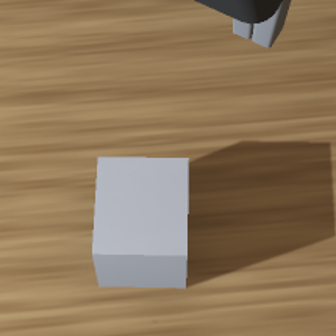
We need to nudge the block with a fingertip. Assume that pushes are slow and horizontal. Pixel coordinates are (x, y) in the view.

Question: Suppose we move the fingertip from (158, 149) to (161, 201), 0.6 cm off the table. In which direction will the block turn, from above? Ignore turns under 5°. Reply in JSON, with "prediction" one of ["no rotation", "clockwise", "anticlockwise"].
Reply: {"prediction": "clockwise"}
